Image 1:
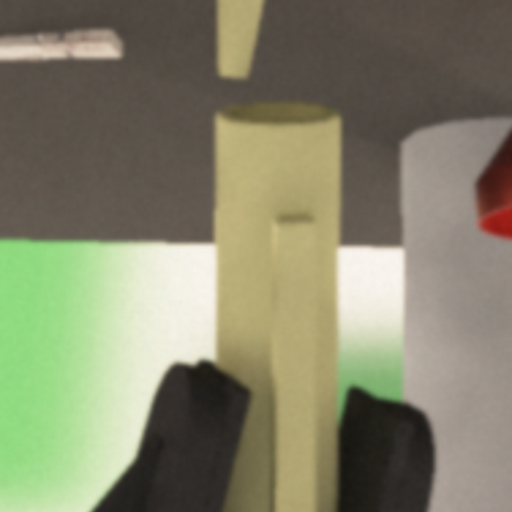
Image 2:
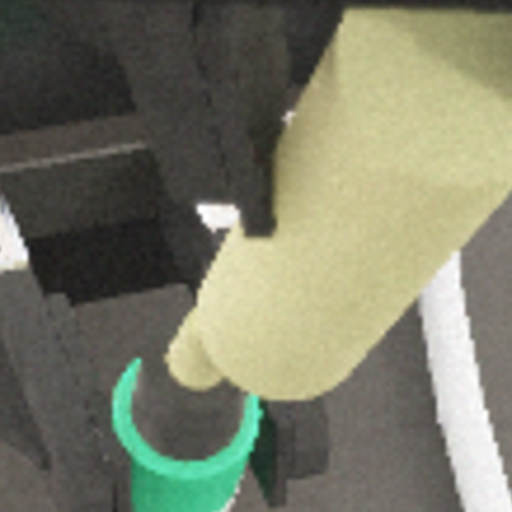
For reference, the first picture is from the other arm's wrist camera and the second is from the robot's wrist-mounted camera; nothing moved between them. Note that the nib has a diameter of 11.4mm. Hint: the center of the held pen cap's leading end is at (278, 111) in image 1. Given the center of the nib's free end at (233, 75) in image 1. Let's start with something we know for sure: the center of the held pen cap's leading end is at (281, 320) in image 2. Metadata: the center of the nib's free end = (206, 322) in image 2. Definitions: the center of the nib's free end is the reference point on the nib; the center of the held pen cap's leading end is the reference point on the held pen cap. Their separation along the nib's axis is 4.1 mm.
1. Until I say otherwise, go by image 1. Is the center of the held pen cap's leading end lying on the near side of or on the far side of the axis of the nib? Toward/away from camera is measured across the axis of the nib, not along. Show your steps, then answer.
Image 1: leading end at (278, 111), nib at (233, 75)
Image 2: leading end at (281, 320), nib at (206, 322)
Let g be the gap along the axis, d the offset away from image 1's camera, and s the offset to the right in image 1
s ≈ 5.7 mm
In image 1 it looks 3.9 mm out along the axis: 1.0 g - 0.09 d = 3.9
In image 2 it looks 1.7 mm out along the axis: 0.34 g - 0.85 d + 0.4 s = 1.7
Solving: g = 4.1 mm, d = 2.3 mm
Answer: Far side

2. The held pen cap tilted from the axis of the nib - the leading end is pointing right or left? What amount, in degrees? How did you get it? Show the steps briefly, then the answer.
Leading end at (278, 111)
30 mm back along its center line: (276, 357)
If it were straight, that would be at (256, 362)
The difference has a component of 20.2 px right
At about 8.33 px/mm, that's 20.2 / 8.33 = 2.4 mm
Its tail end leans asin(2.4 / 30) = 5° that way, so its leading end points left
Answer: Left, 5 deg

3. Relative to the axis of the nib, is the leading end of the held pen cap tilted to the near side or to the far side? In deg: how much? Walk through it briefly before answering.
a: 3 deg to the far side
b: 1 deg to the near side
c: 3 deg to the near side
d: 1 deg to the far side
Leading end at (278, 111)
30 mm back along its center line: (276, 357)
If it were straight, that would be at (256, 362)
The difference has a component of 4.8 px to the far side
At about 2.97 px/mm, that's 4.8 / 2.97 = 1.6 mm
Its tail end leans asin(1.6 / 30) = 3° that way, so its leading end points to the near side
Answer: c
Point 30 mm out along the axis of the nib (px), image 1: (210, 332)
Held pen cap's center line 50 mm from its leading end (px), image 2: (444, 86)
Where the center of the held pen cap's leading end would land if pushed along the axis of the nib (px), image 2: (276, 335)
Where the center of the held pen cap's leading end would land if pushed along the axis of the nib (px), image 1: (281, 77)

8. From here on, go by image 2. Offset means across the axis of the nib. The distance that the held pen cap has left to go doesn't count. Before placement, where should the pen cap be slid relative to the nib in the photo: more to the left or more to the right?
It should be slid more to the left.

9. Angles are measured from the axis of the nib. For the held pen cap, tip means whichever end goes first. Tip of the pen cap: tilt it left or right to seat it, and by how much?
Right by 6°

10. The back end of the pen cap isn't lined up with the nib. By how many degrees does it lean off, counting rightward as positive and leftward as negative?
+6°
